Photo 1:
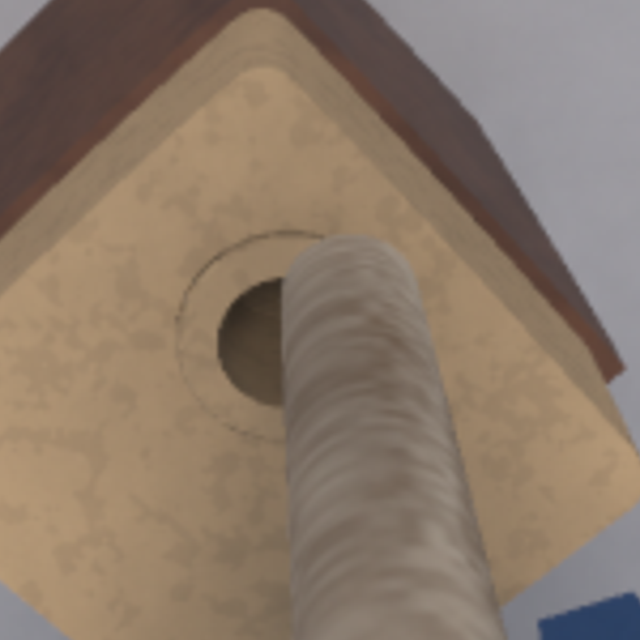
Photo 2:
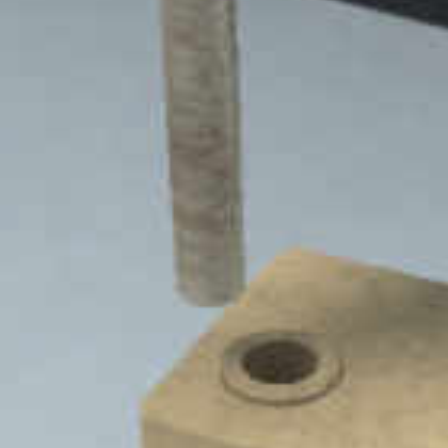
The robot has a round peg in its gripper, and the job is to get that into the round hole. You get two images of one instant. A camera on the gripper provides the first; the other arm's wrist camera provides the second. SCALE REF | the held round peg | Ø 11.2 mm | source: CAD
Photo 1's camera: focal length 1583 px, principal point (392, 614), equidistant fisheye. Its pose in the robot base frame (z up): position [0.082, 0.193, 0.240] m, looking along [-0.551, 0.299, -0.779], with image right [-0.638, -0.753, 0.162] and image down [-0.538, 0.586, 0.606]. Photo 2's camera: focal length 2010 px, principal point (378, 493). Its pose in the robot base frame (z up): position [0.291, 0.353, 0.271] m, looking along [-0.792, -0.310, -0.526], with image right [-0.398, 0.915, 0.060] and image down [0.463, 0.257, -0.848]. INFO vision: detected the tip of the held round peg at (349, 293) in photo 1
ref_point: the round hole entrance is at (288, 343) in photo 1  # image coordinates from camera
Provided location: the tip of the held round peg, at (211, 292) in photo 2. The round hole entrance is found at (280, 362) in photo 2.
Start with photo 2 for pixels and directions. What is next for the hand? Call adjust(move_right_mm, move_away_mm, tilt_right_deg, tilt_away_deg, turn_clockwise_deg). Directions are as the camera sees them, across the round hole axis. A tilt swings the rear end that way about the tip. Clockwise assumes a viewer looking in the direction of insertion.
adjust(10.9, -1.0, 0, 0, 0)
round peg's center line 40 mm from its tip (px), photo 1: (384, 536)
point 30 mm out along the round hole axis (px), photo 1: (298, 498)
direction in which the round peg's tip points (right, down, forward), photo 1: [-0.08, -0.54, 0.84]
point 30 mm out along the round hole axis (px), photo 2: (276, 205)
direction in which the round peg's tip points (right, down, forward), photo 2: [-0.01, 0.78, 0.62]
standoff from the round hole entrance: 13 mm
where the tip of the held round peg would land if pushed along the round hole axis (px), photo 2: (214, 360)
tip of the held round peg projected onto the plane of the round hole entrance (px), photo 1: (340, 240)
